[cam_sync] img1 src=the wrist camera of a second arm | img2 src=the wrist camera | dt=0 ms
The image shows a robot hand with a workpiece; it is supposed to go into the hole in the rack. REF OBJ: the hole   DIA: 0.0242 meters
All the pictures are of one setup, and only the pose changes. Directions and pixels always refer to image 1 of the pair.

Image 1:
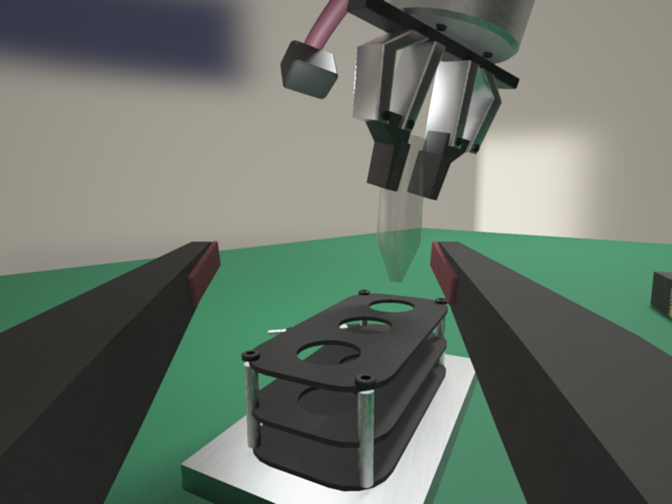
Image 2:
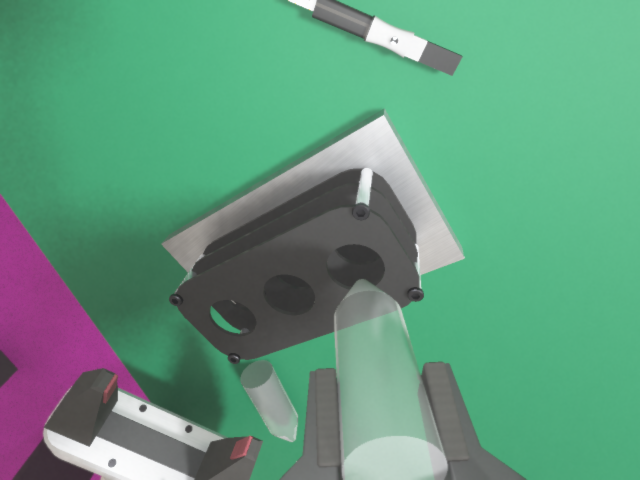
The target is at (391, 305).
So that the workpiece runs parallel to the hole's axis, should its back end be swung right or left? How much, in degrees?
left, 3 degrees
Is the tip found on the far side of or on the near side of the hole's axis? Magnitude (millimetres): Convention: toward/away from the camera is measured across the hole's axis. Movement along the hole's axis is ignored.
far side, 3.1 mm
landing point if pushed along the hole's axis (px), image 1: (395, 303)
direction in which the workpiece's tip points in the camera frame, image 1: [-0.07, 1.00, -0.04]

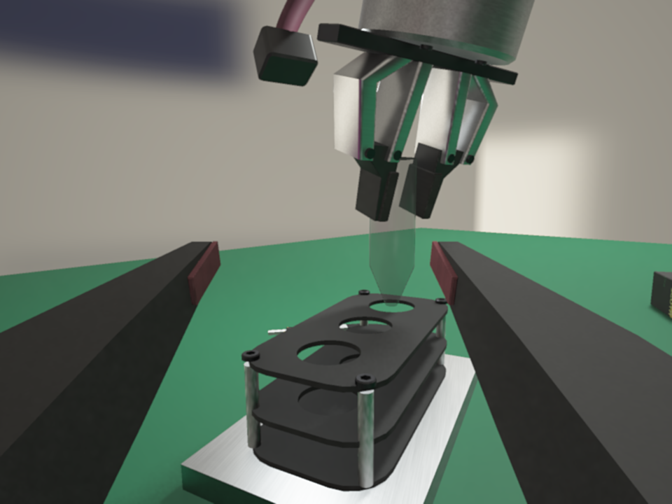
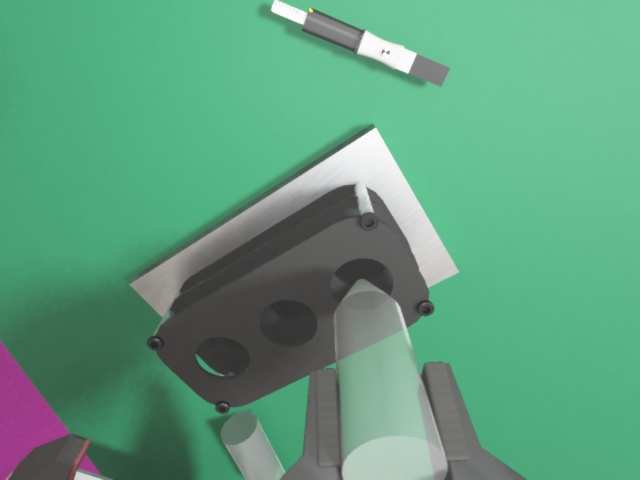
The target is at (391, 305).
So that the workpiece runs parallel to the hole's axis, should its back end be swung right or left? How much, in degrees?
0 degrees
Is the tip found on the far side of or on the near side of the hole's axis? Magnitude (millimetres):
0.0 mm
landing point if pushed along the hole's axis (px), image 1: (391, 305)
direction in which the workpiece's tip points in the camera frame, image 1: [0.01, 0.99, 0.14]

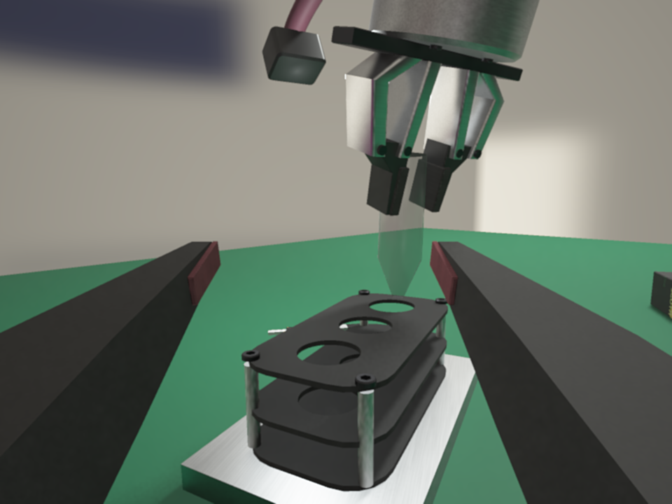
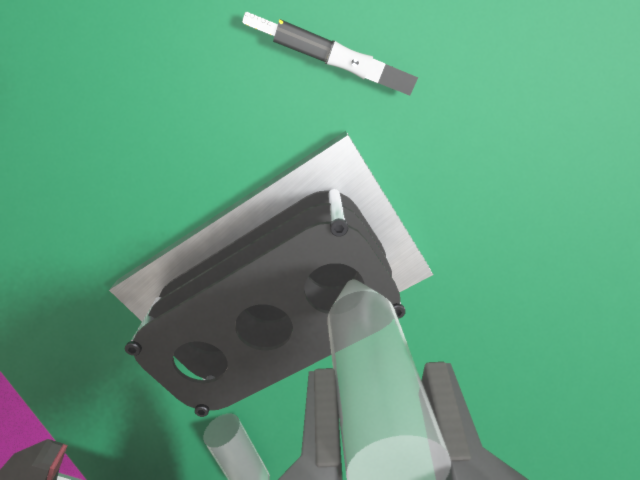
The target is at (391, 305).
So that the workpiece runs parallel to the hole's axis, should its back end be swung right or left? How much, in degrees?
left, 2 degrees
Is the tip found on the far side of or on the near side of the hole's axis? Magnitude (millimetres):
far side, 7.1 mm
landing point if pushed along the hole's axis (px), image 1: (397, 301)
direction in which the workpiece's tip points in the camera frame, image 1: [-0.02, 0.99, 0.12]

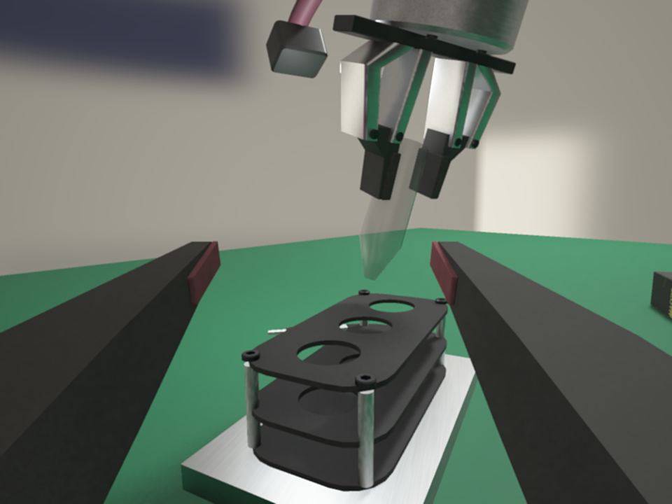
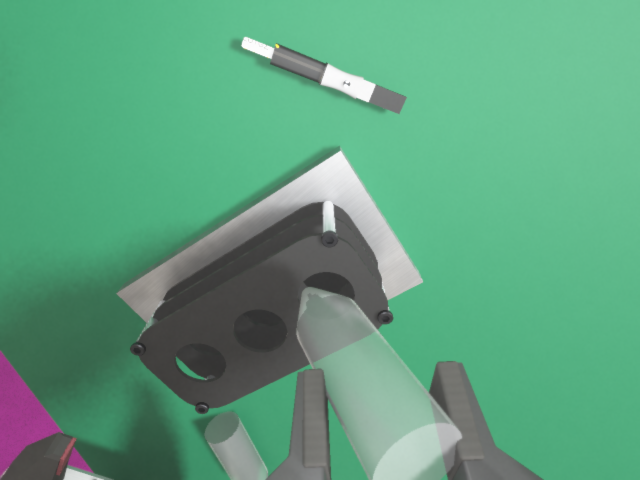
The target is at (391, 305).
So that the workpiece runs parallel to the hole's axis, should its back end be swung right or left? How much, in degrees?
left, 15 degrees
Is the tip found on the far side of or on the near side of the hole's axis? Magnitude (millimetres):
far side, 4.2 mm
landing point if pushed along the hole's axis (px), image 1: (369, 302)
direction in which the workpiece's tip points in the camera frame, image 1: [-0.28, 0.96, -0.06]

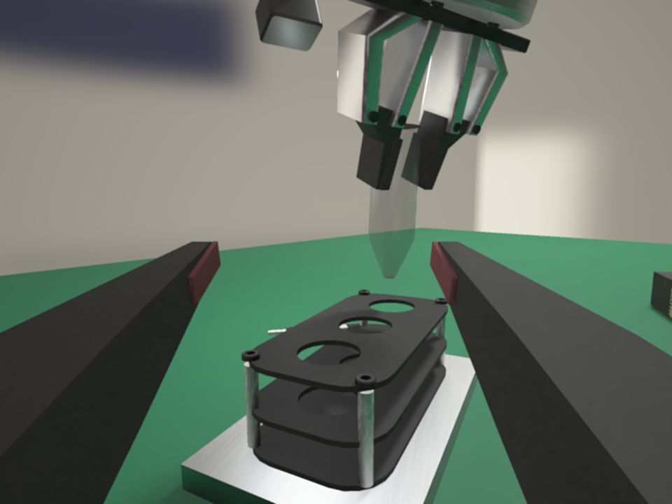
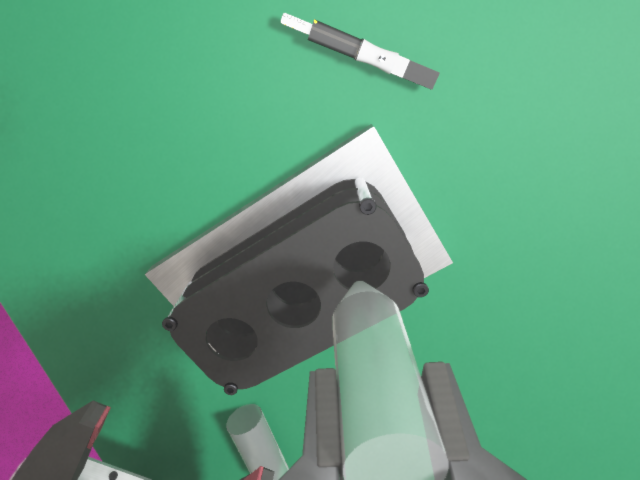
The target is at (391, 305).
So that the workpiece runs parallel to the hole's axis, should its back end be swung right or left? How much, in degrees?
left, 2 degrees
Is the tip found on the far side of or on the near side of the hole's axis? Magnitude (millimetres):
near side, 1.8 mm
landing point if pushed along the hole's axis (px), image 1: (389, 306)
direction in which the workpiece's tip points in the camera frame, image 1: [-0.03, 0.99, 0.17]
